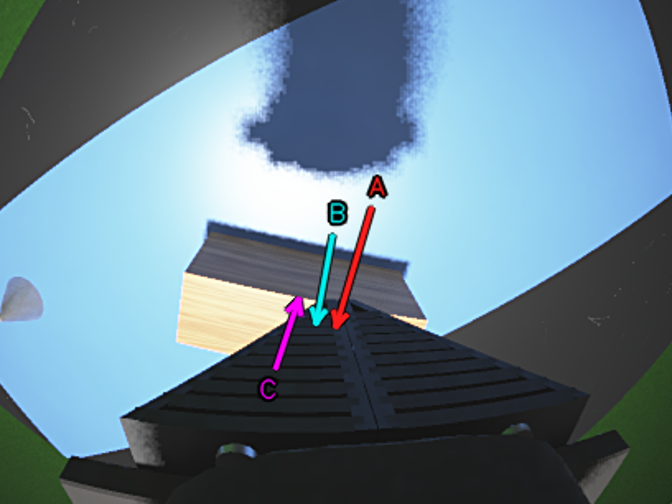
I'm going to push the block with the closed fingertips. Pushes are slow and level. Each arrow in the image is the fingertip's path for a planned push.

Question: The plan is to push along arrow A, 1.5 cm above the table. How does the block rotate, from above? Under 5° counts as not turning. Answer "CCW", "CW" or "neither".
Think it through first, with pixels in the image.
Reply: The push goes from (371, 208) to (336, 326).
In the image, it goes mostly down.
The center of mass is at (300, 305). Projected to the push's height, it's at (300, 291).
The push's line passes right of the center of mass.
Pushing down, right of the center of mass, turns it clockwise.
Answer: CW
